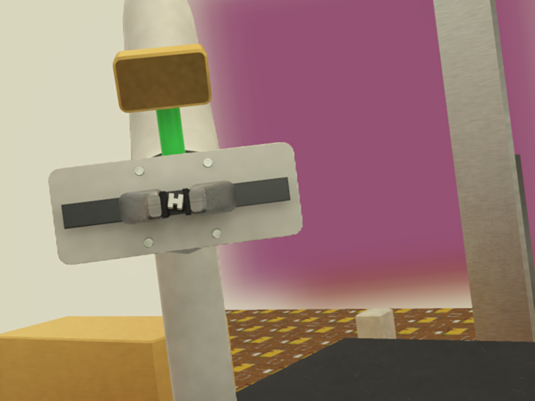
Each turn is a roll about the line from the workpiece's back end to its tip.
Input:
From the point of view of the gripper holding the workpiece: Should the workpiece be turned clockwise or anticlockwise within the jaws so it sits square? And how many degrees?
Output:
Clockwise, 13 degrees
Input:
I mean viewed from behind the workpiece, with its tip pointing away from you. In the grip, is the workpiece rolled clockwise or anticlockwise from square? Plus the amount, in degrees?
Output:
Anticlockwise, 13 degrees
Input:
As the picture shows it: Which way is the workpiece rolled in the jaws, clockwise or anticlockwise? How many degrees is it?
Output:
Clockwise, 13 degrees
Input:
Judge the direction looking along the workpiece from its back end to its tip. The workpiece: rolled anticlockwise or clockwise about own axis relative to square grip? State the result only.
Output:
Anticlockwise
